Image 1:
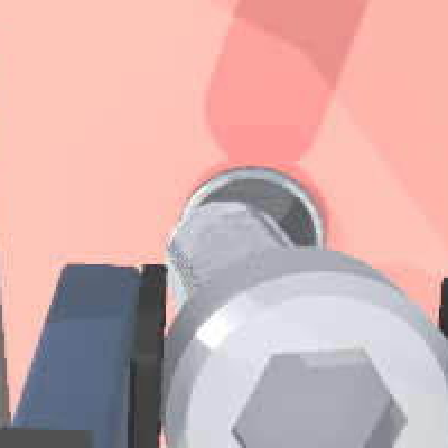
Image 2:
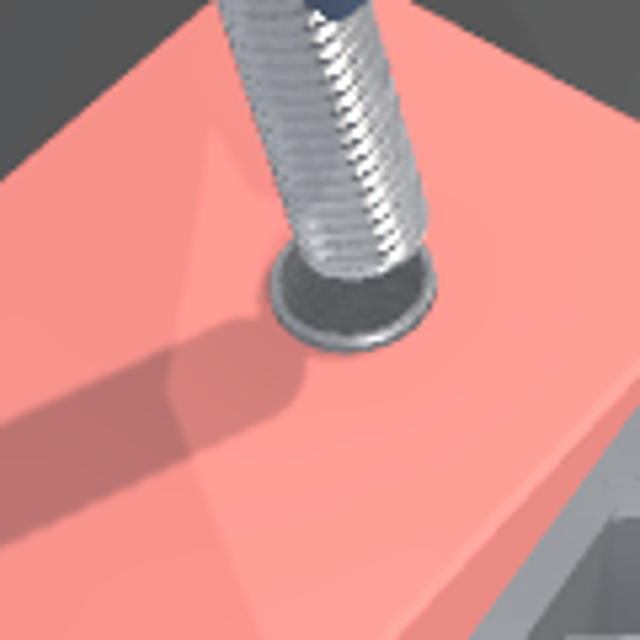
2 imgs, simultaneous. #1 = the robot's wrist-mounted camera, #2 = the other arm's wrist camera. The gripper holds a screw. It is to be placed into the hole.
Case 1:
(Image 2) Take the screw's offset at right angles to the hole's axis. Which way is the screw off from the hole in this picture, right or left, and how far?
Right, 2.0 mm
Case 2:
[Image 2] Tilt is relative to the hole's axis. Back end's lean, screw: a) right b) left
b
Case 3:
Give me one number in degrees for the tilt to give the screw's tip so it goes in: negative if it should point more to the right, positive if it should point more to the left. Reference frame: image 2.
+6°
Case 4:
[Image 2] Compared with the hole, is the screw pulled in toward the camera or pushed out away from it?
Pulled in
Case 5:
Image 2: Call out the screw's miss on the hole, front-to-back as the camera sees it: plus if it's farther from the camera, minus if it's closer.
-3.0 mm
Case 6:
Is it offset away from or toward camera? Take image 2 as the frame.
Toward
